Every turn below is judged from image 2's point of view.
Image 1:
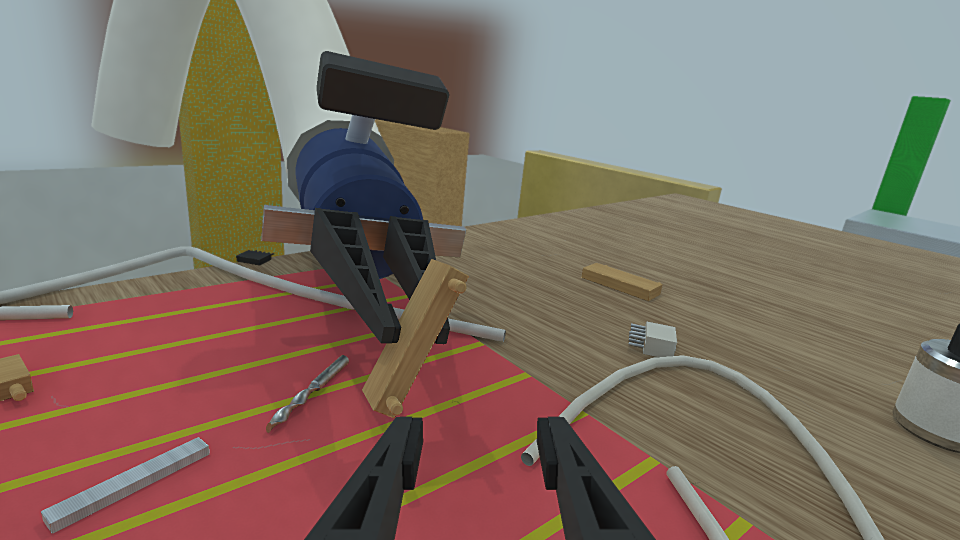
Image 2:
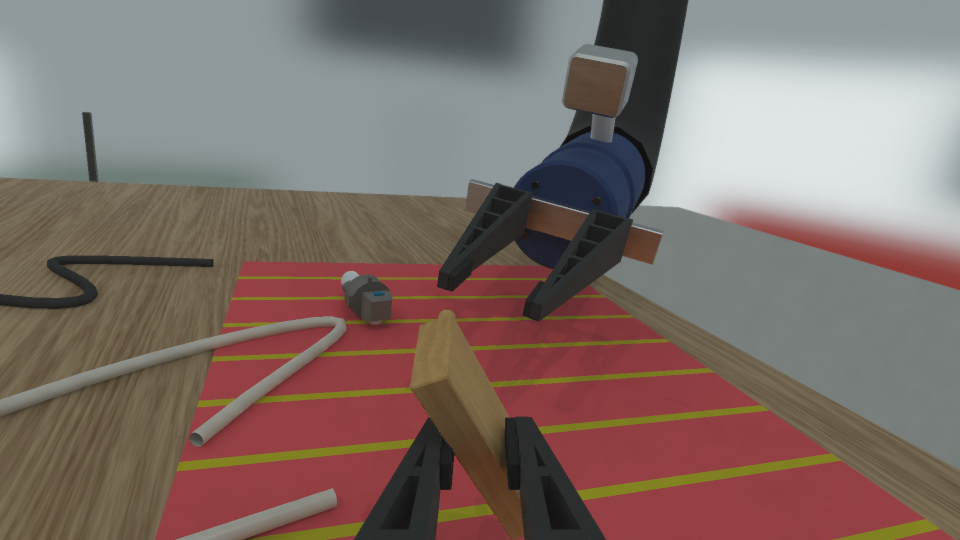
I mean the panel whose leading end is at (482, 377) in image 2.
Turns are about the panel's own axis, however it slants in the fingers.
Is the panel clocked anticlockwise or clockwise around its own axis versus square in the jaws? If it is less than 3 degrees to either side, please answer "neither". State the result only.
Anticlockwise
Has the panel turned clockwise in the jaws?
No
